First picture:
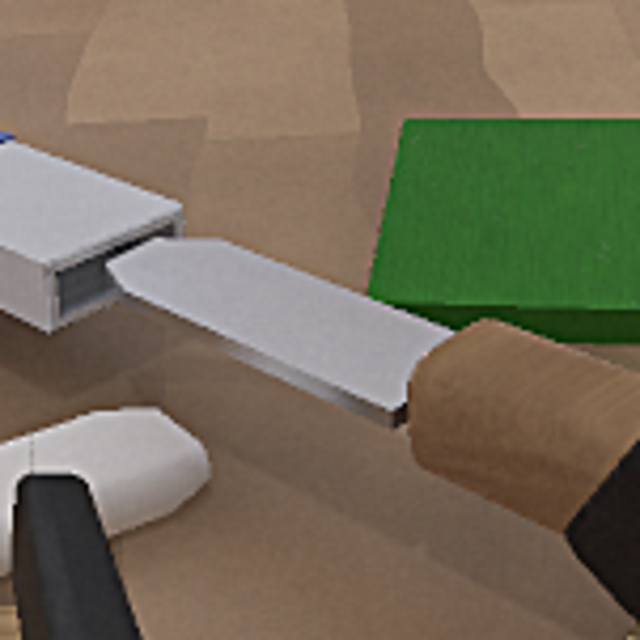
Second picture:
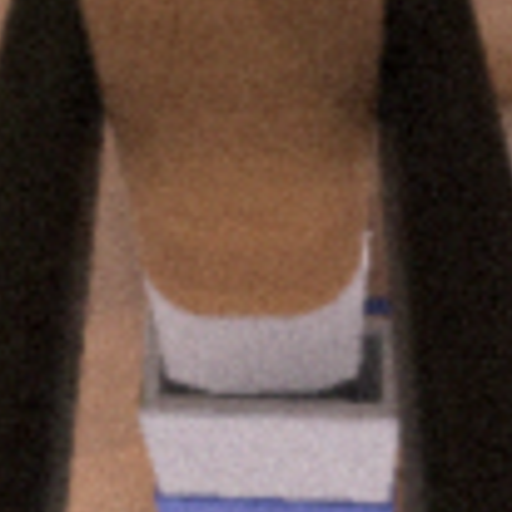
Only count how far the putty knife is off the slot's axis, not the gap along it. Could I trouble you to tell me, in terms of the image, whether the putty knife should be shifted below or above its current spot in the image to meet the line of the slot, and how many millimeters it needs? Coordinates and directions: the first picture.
Below, 2.1 mm

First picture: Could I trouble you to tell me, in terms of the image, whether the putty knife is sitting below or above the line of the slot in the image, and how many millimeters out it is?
Above, 2.1 mm

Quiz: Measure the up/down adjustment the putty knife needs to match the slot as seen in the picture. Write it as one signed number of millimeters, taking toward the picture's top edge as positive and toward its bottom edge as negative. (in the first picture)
-2.1 mm

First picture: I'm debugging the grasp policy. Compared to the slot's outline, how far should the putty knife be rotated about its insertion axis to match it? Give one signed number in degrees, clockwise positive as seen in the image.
3°

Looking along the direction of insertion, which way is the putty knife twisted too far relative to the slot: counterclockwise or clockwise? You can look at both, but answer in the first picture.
counterclockwise

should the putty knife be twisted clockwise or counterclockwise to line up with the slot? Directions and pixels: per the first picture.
clockwise

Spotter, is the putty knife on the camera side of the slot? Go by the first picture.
Yes

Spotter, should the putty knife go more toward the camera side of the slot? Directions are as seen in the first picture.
No

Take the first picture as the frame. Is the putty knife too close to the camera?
Yes.
